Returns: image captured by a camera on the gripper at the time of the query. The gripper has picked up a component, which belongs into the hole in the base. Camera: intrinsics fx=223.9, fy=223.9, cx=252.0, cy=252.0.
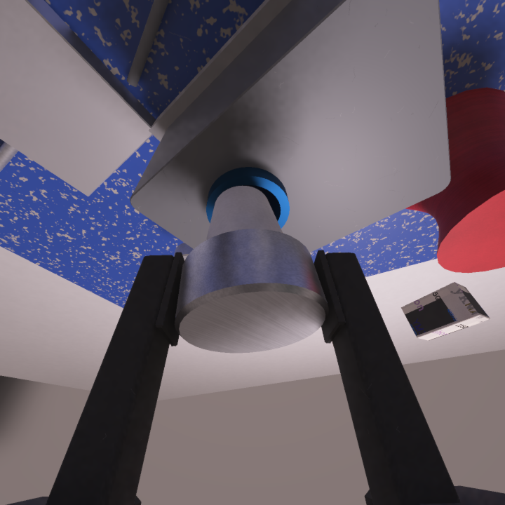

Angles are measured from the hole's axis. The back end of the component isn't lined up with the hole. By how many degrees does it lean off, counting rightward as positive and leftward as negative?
+3°
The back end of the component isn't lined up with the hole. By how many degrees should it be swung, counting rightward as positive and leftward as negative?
-3°
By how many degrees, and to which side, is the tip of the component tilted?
3° to the left
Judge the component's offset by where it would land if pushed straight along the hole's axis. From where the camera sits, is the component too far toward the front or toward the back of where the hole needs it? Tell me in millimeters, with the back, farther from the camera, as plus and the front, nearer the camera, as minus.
-5 mm
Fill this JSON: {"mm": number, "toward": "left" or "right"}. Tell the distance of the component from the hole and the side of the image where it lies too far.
{"mm": 2, "toward": "left"}
